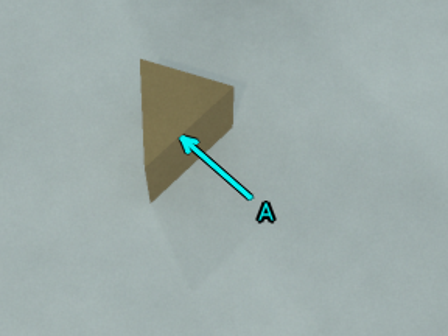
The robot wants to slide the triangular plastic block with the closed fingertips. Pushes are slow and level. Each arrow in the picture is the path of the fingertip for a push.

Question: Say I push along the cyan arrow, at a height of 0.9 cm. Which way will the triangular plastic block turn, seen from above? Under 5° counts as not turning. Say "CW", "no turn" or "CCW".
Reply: no turn
